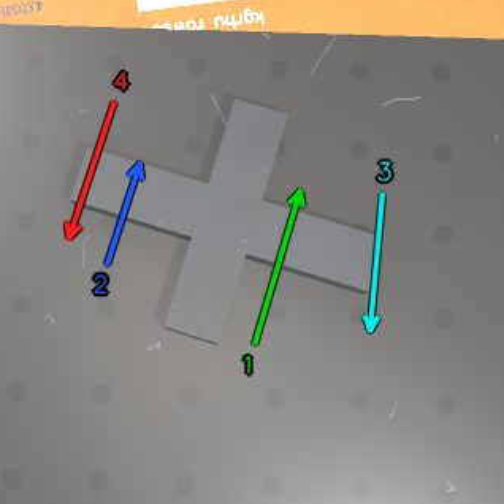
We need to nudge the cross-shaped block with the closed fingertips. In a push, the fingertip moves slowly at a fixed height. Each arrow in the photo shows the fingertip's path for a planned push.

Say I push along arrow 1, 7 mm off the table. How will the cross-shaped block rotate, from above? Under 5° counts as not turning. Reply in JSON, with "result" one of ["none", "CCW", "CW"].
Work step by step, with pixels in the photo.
The push goes from [254, 343] to [300, 191].
In the photo, it goes mostly up.
The center of mass is at [226, 221].
The push's line passes right of the center of mass.
Pushing up, right of the center of mass, turns it counterclockwise.
Answer: {"result": "CCW"}
